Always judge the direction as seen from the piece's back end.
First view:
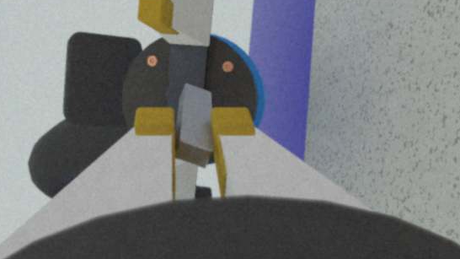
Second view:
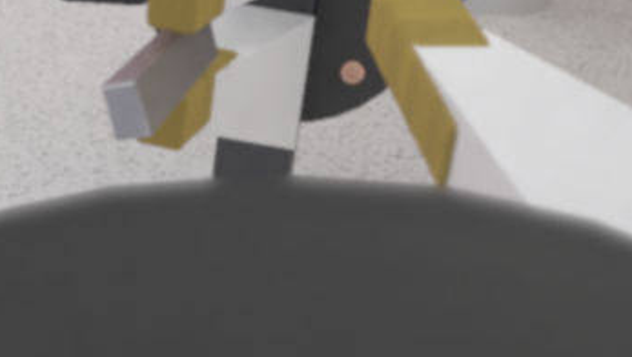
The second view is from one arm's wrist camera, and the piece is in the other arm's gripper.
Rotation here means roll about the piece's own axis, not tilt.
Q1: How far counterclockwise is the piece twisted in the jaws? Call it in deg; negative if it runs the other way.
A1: -20
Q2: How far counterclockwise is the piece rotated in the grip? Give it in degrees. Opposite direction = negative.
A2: -20
